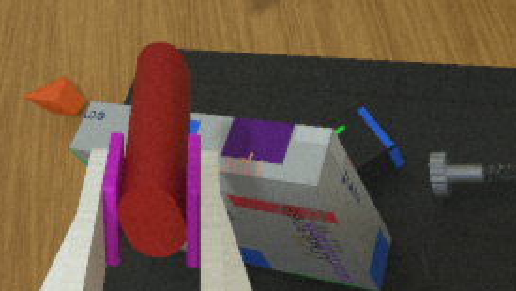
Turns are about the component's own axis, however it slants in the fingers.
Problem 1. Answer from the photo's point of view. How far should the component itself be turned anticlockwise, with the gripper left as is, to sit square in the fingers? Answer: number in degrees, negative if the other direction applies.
-20
